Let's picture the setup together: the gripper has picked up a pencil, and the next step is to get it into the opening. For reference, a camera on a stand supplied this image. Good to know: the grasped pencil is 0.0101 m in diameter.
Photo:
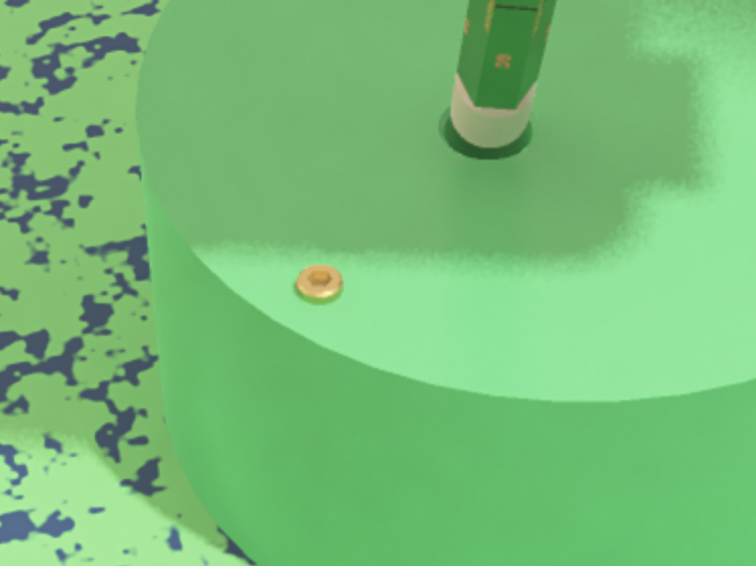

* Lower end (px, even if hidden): [489, 114]
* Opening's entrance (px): [488, 126]
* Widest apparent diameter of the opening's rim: 89 px
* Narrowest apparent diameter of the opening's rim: 58 px
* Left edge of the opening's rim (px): [443, 125]
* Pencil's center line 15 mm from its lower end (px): [499, 61]
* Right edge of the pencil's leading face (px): [520, 115]
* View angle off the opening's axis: 50°
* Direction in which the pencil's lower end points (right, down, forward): [0.00, 0.17, 0.99]
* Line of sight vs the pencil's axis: 25°
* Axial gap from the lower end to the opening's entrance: 4.2 mm
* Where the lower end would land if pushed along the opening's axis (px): [488, 139]
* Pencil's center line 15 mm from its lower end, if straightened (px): [493, 17]

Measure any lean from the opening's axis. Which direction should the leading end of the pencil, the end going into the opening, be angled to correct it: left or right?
right

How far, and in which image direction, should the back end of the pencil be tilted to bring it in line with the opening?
4° to the left

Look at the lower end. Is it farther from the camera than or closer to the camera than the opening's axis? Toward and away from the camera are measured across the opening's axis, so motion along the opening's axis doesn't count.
Closer

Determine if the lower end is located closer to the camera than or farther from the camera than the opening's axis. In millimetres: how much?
2.6 mm closer

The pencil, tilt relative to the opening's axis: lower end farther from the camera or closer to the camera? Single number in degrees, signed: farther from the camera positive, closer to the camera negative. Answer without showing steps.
26
